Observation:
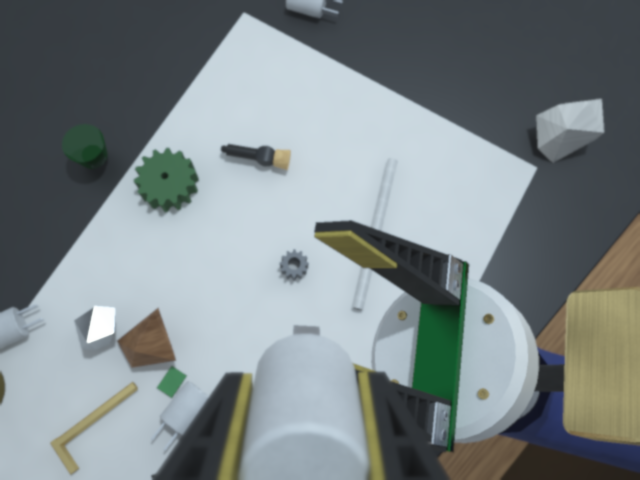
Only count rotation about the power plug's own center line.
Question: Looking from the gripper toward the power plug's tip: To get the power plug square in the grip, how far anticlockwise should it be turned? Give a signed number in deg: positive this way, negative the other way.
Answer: 4

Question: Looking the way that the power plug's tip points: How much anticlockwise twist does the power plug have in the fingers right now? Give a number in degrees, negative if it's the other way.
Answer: -4
